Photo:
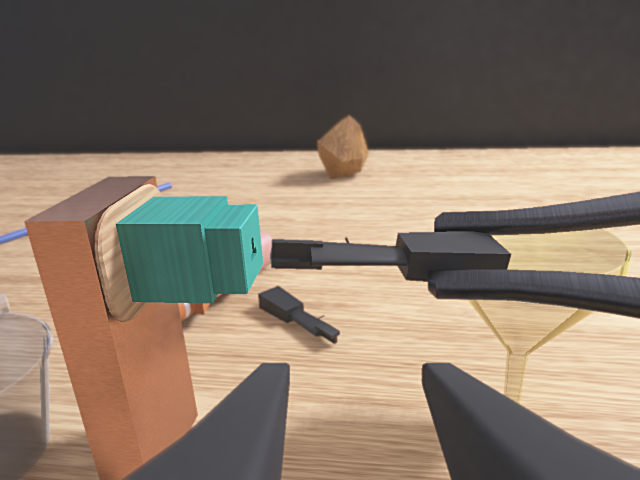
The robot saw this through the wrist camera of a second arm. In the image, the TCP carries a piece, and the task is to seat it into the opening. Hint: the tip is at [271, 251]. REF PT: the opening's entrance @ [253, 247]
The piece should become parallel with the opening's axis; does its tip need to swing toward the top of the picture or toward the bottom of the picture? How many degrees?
1.4° down
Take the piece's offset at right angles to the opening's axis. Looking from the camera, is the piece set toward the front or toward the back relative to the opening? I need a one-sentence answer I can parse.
It is set toward the front.
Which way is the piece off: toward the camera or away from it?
Toward the camera, 26.2 mm.
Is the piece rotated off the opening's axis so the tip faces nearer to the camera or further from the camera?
nearer
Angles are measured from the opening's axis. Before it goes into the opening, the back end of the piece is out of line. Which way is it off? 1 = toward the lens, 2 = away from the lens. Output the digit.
2
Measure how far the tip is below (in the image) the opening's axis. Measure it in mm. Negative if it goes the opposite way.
1.0
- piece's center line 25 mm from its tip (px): [375, 254]
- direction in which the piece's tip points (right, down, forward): [-0.99, -0.03, -0.17]
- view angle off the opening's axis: 75.0°
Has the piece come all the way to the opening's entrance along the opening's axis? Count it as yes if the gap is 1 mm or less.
no
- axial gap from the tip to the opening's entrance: 11.3 mm
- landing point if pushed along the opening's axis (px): [224, 251]
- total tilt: 17.2°
